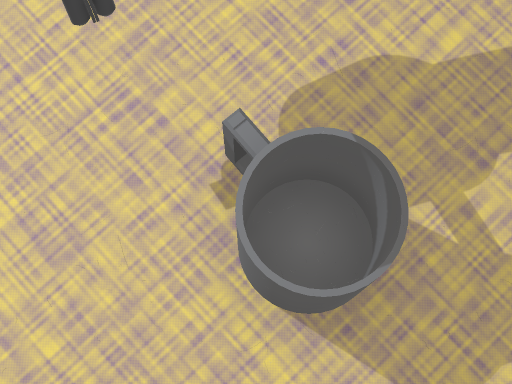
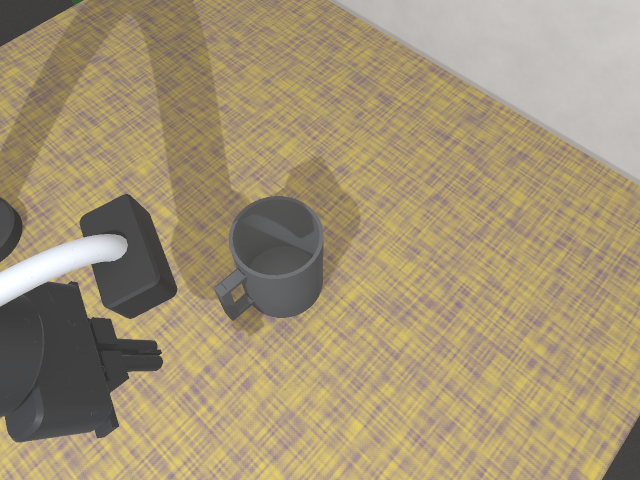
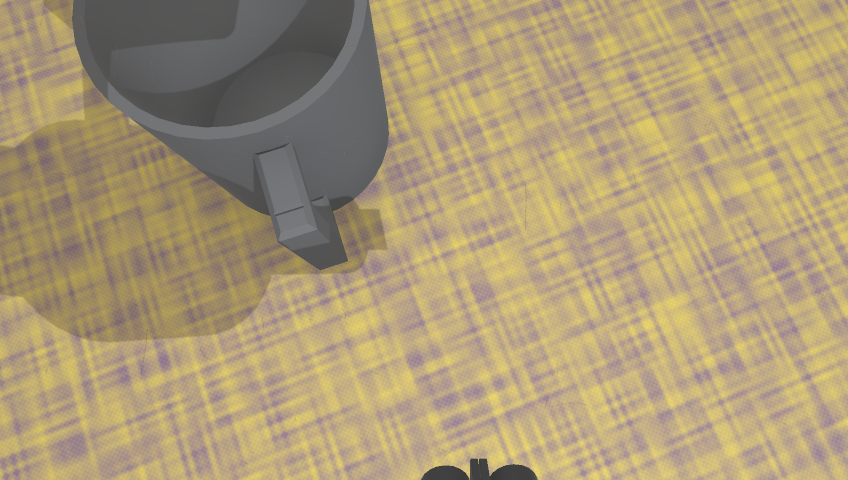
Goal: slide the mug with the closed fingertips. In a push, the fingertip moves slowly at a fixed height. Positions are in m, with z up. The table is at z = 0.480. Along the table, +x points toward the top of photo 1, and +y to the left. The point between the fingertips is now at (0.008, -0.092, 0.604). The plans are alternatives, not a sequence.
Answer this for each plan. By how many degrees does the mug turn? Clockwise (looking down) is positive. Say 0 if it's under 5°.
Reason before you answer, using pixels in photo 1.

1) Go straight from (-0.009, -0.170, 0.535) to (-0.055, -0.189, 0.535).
Center of mass: (305, 222)
Path: (255, 98) to (289, 178)
The line of the push goes through the center of mass.
That leaves almost no lever to turn it.
Answer: 0

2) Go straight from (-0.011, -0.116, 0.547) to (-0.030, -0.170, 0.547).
Center of mass: (305, 222)
Path: (156, 94) to (255, 129)
Looking along the push, its line passes 0.034 m left of the center of mass.
Pushing on the left turns it clockwise.
Answer: 10
